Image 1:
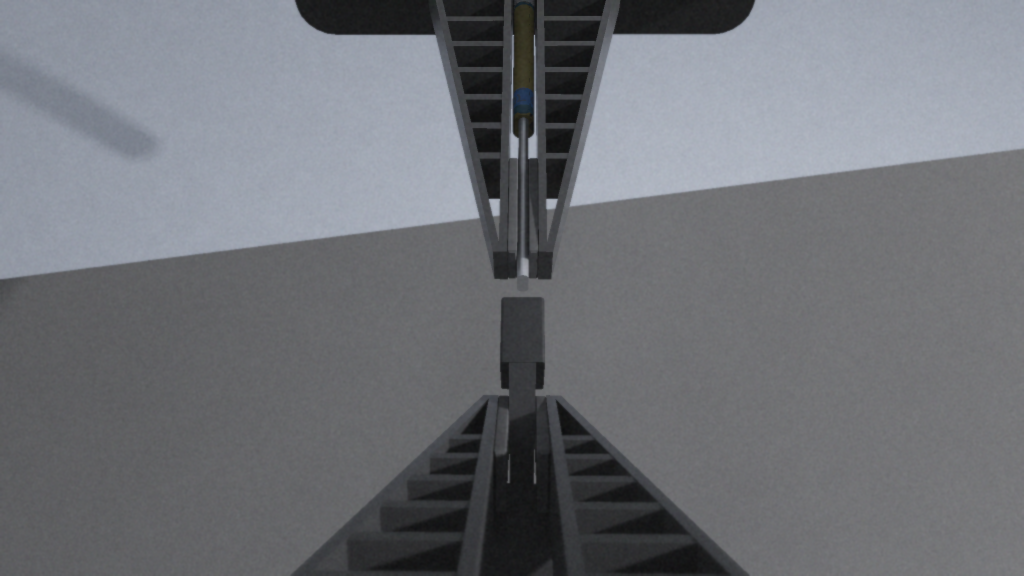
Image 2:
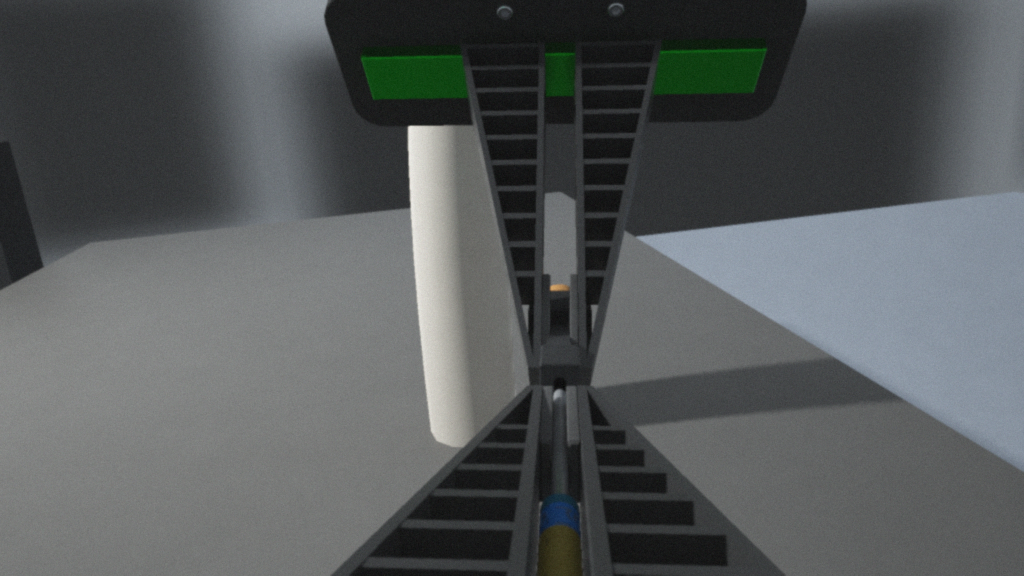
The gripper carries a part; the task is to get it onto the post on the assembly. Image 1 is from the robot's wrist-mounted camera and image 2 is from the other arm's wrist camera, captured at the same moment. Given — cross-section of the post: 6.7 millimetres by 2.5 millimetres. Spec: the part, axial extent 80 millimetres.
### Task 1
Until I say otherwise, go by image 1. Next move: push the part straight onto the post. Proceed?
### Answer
Yes. It's lined up and straight, so slide it straight on.
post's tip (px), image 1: (522, 283)
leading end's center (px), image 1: (522, 312)
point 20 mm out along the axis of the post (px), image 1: (522, 365)
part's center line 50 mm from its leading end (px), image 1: (521, 556)
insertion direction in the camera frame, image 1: [0.01, -0.85, 0.53]
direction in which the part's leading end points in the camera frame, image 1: [0.01, -0.85, 0.53]
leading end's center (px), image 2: (559, 392)
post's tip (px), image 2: (559, 404)
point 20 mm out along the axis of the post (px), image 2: (559, 374)
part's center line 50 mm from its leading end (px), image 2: (559, 332)
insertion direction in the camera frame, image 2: [-0.07, 0.20, -0.98]
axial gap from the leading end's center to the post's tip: 7.3 mm
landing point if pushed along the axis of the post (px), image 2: (559, 404)
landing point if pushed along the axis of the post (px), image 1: (522, 283)
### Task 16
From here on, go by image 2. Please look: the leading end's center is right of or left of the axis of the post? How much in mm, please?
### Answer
0.0 mm
